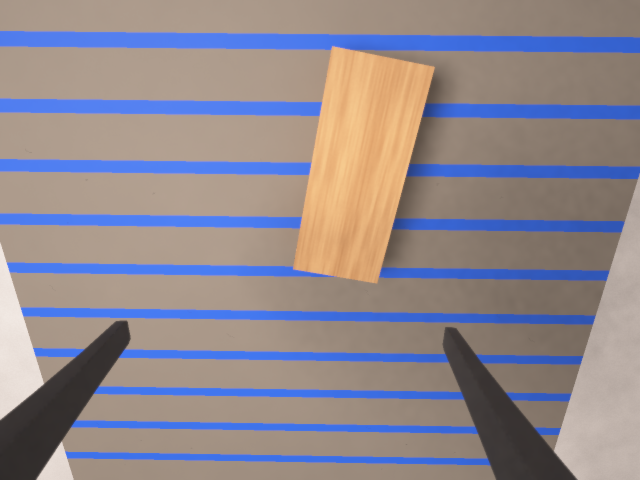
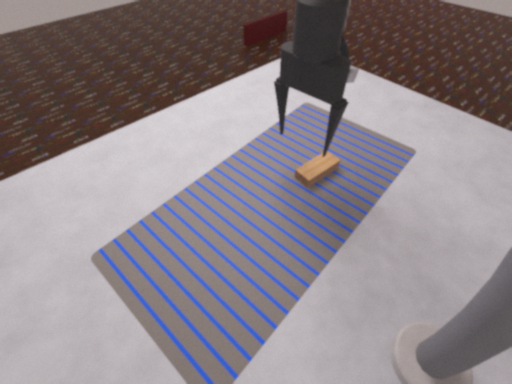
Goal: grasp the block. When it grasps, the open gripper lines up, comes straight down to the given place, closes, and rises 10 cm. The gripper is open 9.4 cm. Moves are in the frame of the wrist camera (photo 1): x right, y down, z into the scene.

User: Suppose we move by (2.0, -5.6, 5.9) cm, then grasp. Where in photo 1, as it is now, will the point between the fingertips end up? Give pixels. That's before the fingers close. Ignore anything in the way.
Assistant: (342, 176)

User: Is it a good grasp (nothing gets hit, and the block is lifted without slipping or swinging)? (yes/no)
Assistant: yes

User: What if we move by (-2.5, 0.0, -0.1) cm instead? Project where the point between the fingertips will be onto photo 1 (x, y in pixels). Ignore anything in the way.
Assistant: (200, 334)

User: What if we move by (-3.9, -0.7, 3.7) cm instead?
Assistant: (193, 292)

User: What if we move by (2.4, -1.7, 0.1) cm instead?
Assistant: (367, 275)
